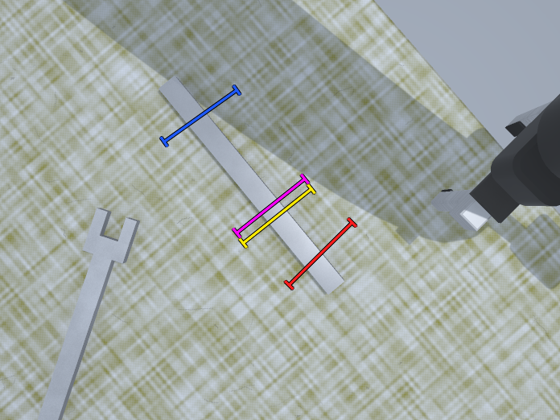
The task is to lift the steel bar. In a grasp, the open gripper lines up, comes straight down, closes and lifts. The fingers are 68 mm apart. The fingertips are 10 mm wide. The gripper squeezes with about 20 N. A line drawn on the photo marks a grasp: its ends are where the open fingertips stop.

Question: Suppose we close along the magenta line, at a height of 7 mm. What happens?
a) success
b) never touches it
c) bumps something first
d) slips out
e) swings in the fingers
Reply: a
